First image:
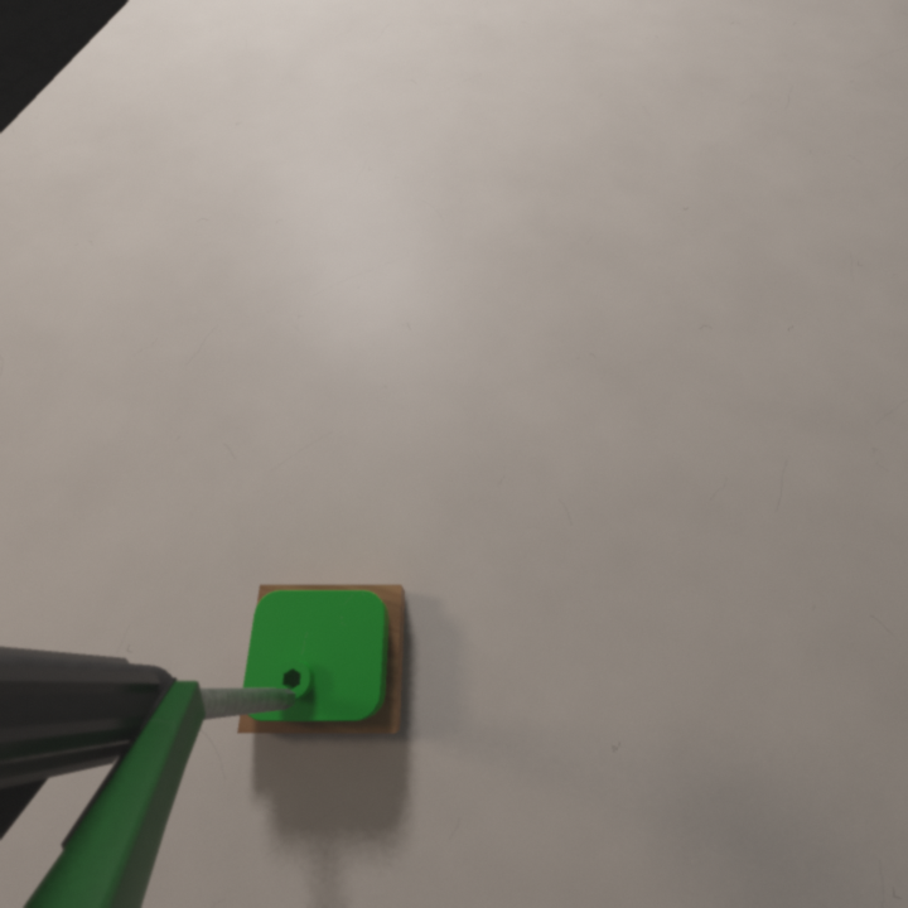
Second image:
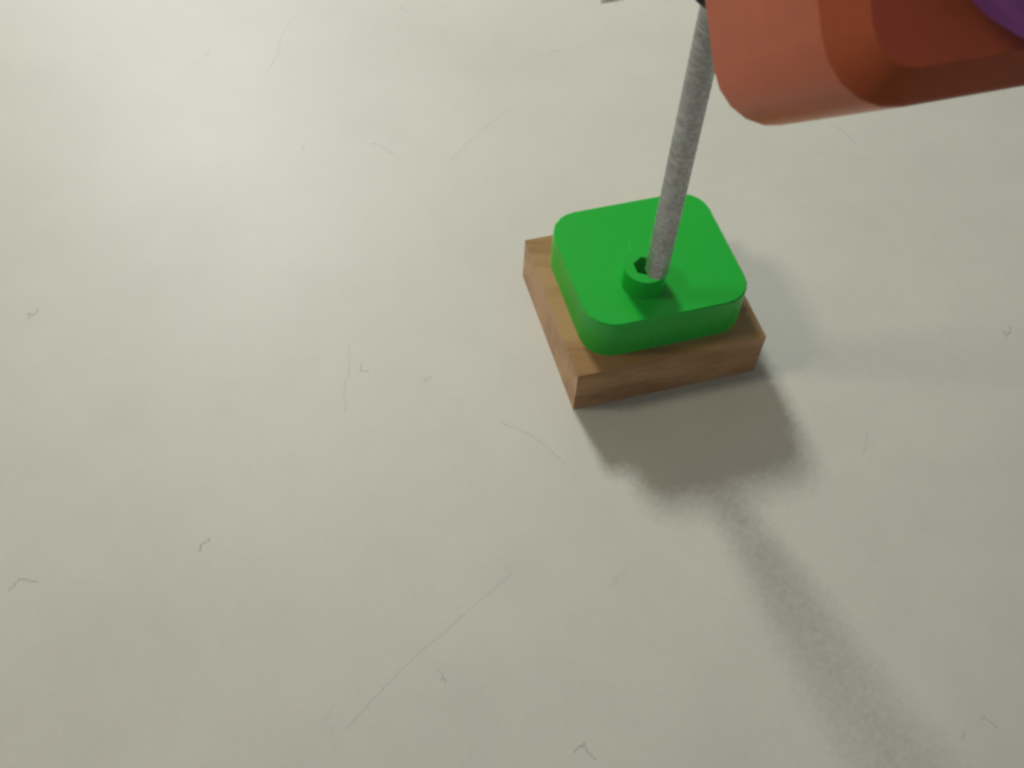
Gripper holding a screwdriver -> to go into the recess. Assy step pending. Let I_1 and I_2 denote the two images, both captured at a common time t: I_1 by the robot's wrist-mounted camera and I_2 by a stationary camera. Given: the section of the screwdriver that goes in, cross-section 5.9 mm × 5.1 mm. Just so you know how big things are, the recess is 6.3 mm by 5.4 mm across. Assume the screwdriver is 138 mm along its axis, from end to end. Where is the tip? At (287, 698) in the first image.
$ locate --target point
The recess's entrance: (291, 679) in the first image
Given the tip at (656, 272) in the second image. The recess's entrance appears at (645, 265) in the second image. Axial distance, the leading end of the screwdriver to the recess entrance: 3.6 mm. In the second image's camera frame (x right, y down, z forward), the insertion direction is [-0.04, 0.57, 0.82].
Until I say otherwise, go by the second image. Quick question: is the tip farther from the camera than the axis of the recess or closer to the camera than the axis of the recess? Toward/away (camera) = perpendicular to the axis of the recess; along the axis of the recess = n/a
closer

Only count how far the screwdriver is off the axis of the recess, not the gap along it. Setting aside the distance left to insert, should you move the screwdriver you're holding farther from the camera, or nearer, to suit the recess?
Farther

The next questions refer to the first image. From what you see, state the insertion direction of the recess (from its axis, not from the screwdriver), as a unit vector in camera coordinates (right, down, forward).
[0.00, 0.42, 0.91]

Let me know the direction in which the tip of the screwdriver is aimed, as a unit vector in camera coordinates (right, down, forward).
[0.00, 0.42, 0.91]

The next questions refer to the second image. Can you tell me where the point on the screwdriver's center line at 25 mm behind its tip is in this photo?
(671, 203)

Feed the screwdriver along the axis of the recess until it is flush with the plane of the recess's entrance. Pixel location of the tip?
(654, 281)

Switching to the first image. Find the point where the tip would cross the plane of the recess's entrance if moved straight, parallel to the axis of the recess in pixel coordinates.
(290, 698)

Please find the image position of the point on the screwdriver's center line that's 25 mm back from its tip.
(260, 700)

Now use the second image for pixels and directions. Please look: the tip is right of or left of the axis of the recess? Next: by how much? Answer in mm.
3.0 mm right

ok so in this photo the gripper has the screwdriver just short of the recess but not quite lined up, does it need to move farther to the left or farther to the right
farther to the left

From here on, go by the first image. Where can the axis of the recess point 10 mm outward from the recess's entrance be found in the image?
(282, 678)

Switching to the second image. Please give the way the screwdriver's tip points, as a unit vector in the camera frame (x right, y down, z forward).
[-0.04, 0.57, 0.82]

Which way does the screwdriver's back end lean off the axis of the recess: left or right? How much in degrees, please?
0 deg

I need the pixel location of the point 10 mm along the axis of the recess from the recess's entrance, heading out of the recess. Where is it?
(651, 239)
